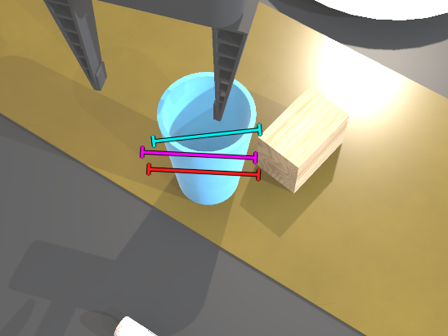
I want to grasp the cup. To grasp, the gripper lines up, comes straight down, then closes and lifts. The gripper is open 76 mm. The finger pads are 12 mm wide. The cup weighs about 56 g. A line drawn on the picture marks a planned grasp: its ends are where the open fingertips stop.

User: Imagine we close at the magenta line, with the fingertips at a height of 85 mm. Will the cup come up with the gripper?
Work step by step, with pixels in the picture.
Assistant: Open fingertips: (142, 152) and (255, 157)
Way in: clear.
The fingers overlap it by 10 mm from their tips.
They meet a corner or a slope.
That's too steep for friction to hold.
Answer: No.
